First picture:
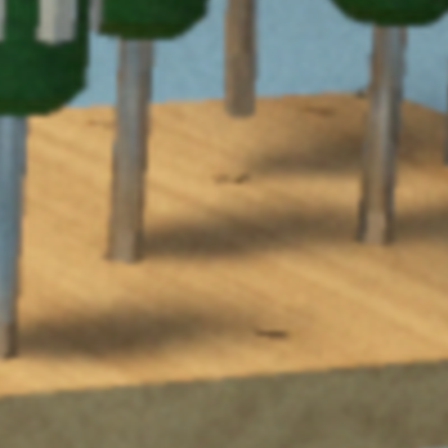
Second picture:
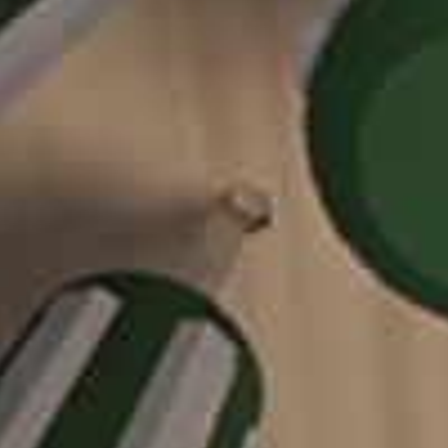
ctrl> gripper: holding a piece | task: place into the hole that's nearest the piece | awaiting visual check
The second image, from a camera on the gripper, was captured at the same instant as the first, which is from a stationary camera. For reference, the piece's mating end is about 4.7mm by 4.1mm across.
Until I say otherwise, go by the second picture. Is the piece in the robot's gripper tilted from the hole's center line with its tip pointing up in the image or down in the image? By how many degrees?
Down, 3°
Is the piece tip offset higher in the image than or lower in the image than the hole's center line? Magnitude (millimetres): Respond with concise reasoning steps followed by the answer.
Tip at [218, 233], hole at [243, 211]
Gap along the axis ≈ 9.7 mm
Pushed straight in, it lands at [241, 198]
Its miss has a component of 13.2 px up in the image
Scale that way ≈ 9.99 px/mm
Offset = 13.2 / 9.99 = 1.3 mm
Final answer: Higher, 1.3 mm
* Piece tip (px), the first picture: [239, 115]
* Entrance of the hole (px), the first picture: [230, 177]
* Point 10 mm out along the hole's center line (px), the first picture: [234, 111]
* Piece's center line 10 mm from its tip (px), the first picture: [240, 49]
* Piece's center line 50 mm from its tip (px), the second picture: [115, 436]
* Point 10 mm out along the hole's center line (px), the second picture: [219, 248]
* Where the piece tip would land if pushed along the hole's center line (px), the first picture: [234, 179]
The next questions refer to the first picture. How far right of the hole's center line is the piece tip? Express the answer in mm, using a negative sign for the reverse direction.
0.7
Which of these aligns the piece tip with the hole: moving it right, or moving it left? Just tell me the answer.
Left
